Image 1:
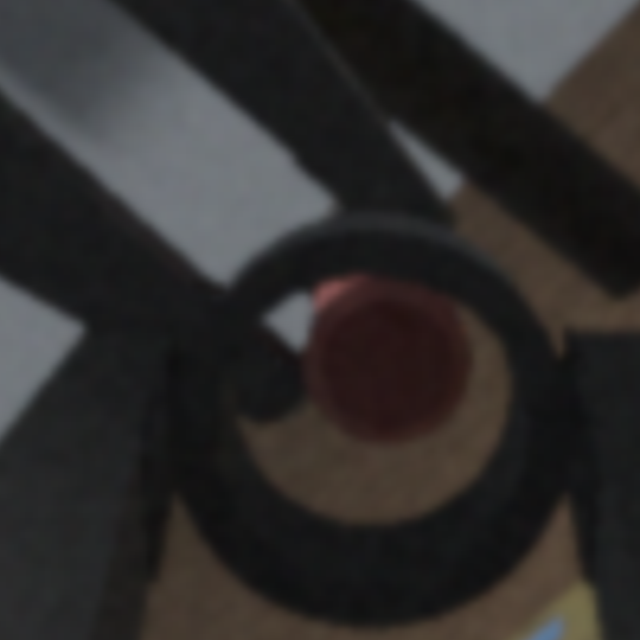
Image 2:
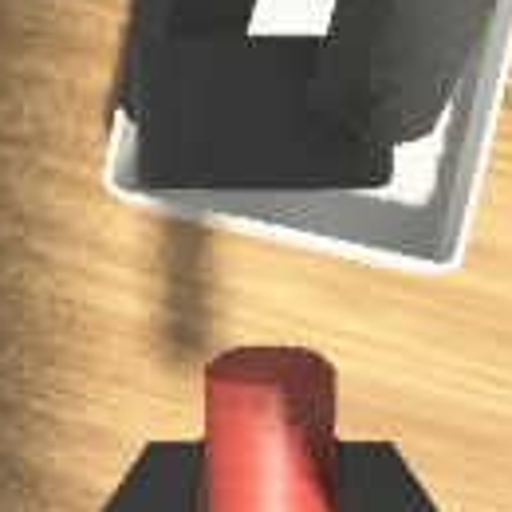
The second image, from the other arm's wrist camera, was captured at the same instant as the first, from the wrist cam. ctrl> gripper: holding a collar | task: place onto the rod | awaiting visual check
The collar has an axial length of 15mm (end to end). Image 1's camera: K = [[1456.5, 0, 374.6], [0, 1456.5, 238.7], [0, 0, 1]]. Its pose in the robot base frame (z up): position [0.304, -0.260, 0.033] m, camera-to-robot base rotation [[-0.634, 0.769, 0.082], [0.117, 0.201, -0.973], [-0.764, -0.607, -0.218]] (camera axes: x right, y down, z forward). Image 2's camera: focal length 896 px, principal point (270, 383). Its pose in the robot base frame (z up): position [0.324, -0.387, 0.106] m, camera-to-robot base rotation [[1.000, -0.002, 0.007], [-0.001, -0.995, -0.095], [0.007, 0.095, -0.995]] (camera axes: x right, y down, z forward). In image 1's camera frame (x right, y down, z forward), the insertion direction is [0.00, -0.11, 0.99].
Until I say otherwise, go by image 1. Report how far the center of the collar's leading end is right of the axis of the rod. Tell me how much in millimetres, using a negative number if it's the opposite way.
-1.5
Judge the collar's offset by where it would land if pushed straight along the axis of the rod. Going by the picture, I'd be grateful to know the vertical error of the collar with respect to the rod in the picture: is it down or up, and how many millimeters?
Up, 2.1 mm
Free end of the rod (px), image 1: (387, 365)
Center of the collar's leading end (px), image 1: (371, 389)
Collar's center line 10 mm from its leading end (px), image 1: (371, 417)
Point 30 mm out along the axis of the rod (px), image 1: (391, 441)
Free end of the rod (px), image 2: (270, 355)
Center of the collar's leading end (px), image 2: (265, 186)
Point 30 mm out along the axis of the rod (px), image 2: (270, 105)
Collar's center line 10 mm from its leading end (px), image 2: (264, 96)
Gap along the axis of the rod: 20.8 mm
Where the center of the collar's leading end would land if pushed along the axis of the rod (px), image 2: (265, 359)
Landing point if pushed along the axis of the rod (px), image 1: (371, 344)
